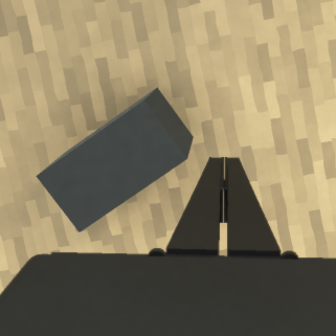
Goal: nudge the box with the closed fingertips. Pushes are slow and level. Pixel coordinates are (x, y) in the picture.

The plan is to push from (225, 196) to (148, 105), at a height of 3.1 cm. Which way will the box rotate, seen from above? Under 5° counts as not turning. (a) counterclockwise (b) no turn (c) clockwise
a
